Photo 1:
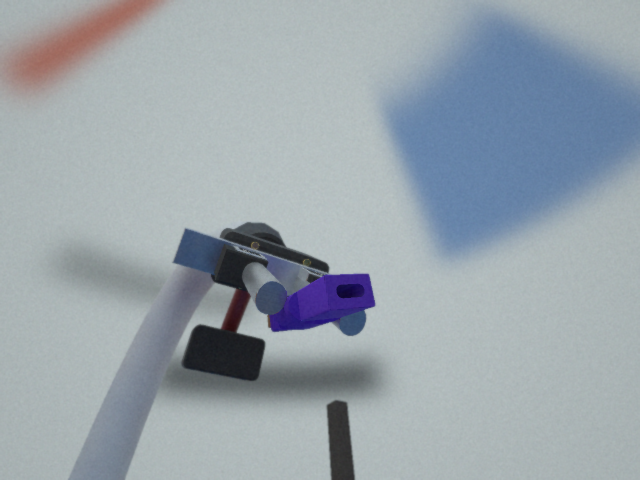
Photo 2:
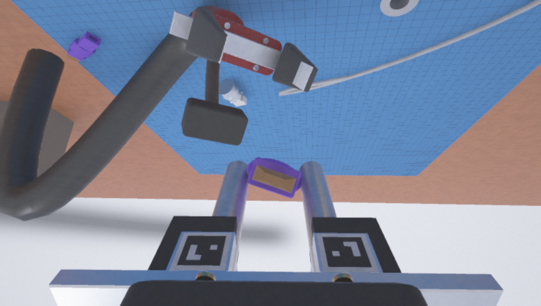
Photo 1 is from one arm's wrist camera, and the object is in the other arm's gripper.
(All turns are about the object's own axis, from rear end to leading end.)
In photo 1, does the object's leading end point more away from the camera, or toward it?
Toward

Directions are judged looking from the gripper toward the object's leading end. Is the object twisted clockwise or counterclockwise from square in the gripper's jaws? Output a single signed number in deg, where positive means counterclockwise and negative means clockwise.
-19

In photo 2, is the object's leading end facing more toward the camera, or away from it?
Away
